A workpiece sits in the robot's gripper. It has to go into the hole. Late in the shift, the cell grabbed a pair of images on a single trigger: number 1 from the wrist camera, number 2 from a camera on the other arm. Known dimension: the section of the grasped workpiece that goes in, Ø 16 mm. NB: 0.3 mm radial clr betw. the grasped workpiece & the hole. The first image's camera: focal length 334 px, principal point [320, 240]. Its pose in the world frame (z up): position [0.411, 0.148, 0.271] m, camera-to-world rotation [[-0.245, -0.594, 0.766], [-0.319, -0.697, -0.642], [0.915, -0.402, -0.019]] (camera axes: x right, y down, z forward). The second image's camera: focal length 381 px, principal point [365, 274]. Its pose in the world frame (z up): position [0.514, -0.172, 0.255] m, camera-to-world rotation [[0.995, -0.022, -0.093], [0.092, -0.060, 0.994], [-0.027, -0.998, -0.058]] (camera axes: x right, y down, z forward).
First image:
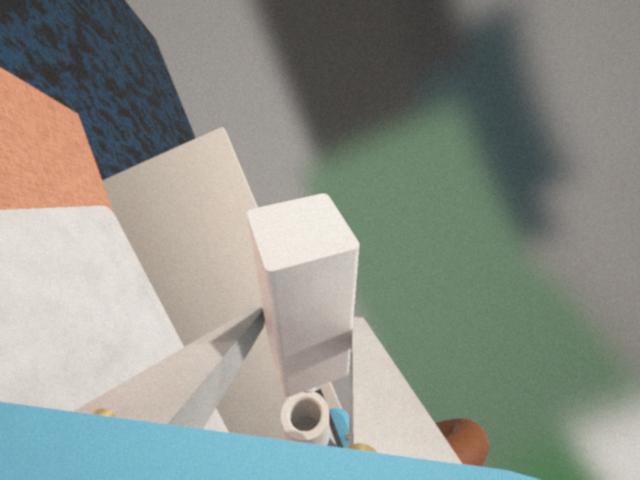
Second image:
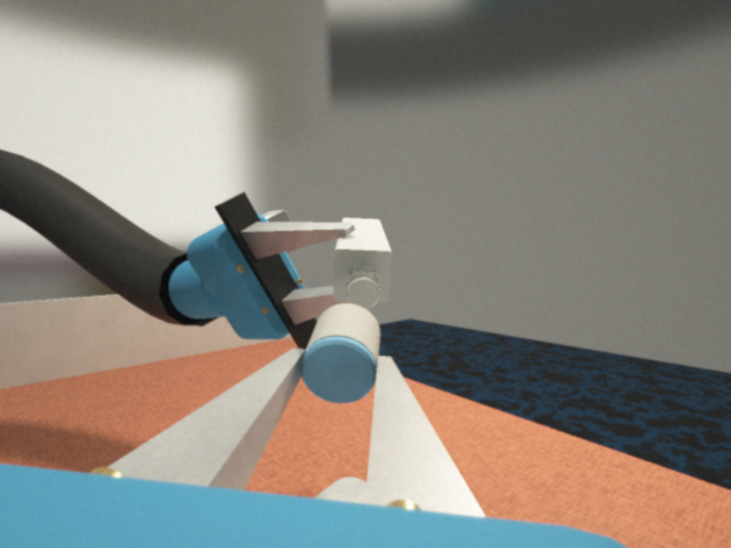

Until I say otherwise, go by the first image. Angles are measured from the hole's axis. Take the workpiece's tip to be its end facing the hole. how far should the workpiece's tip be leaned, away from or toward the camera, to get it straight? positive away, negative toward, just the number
-6°

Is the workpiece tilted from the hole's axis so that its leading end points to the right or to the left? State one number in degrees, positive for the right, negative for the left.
0

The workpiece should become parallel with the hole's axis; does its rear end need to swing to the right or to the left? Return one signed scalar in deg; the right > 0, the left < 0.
0

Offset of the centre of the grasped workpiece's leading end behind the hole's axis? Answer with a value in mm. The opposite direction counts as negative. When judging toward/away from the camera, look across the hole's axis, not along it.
4

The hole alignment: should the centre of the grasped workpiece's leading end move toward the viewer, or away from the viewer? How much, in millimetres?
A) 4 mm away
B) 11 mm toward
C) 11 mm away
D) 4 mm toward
D
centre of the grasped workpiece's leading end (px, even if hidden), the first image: [308, 377]
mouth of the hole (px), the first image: [305, 413]
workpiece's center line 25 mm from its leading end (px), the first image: [306, 351]
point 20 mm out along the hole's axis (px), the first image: [303, 394]
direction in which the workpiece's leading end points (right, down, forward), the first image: [0.00, 0.72, 0.69]
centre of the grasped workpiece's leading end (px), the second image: [363, 294]
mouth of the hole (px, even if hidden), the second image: [347, 332]
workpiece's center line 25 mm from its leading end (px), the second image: [362, 274]
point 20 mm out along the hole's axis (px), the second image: [353, 309]
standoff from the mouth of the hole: 28 mm
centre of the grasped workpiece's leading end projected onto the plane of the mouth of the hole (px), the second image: [357, 324]
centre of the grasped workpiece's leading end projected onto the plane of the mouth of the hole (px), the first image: [310, 405]

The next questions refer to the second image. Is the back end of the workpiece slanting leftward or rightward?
It slants leftward.

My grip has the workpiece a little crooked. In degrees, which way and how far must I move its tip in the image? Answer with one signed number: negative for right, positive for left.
6°

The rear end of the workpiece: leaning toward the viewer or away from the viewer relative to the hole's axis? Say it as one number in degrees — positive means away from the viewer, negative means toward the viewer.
2

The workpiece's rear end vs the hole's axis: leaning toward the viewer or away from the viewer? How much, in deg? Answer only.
2 degrees away

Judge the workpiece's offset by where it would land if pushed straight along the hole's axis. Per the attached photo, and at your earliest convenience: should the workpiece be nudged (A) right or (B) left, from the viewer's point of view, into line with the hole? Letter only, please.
B
